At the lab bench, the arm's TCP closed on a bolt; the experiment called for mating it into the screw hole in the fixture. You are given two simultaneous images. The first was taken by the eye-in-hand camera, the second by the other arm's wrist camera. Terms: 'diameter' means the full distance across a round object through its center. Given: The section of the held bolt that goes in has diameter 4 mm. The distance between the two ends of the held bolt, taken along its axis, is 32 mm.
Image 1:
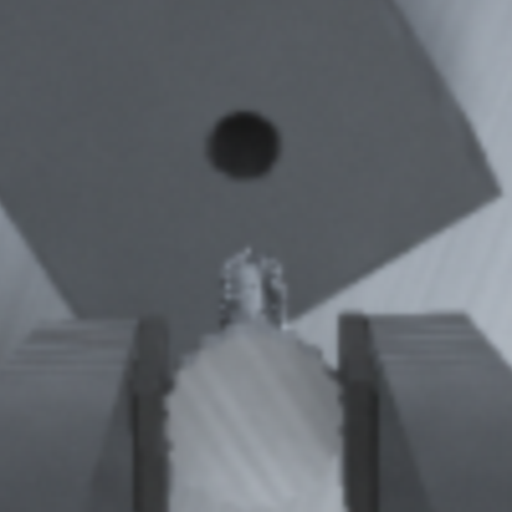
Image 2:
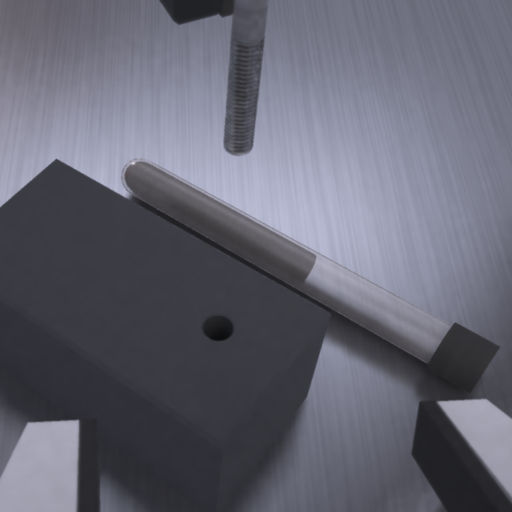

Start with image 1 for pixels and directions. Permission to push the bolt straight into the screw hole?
Yes. It's lined up and straight, so slide it straight in.
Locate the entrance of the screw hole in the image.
(243, 146)
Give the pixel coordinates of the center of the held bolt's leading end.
(252, 280)
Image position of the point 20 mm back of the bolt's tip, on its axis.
(253, 362)
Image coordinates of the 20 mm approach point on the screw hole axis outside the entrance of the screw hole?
(244, 198)
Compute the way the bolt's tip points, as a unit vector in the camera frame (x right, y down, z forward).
[-0.01, -0.25, 0.97]
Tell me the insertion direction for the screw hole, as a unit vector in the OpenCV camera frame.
[-0.01, -0.25, 0.97]
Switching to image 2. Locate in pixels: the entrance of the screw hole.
(218, 327)
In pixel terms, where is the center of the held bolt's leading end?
(238, 146)
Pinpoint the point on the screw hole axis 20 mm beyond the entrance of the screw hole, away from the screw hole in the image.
(224, 256)
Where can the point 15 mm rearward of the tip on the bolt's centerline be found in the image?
(246, 50)
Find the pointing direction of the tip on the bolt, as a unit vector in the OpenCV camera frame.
[0.03, 0.56, 0.83]
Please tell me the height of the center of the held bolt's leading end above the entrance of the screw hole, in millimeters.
43.4
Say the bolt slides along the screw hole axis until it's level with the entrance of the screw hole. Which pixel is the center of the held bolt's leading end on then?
(221, 328)
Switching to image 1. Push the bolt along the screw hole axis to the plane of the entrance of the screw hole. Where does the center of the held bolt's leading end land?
(249, 151)
